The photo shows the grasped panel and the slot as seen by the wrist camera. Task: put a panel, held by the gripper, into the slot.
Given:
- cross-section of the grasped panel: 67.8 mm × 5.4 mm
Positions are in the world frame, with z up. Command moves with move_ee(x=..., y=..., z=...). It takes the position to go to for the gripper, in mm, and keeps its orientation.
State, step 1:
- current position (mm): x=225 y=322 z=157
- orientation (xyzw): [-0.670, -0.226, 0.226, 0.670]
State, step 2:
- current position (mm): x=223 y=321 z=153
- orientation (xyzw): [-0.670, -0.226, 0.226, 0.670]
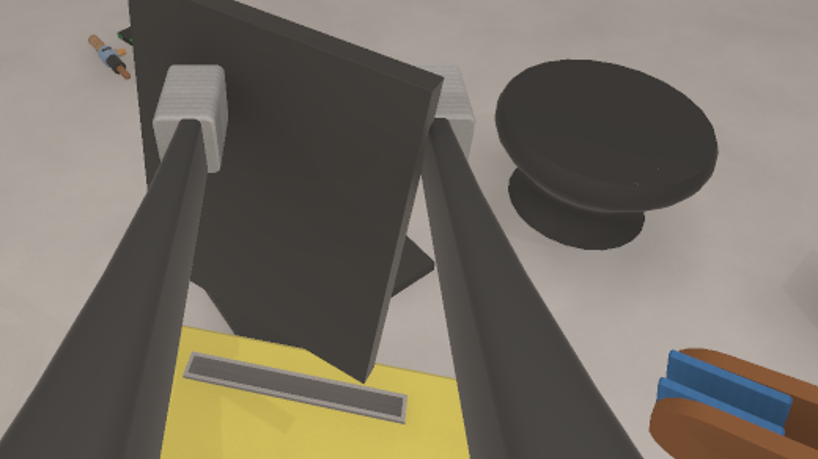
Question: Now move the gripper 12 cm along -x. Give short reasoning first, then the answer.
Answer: Now at x=223 y=321 z=153
Move by x=-120 y=0 z=0
x: 223 - 120 = 103
y: 321 + 0 = 321
z: 153 + 0 = 153
=> move_ee(x=103, y=321, z=153)

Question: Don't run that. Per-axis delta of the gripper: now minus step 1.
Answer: x=-2 y=-1 z=-4

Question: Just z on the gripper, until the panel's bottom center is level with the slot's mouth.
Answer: move_ee(x=223, y=321, z=108)
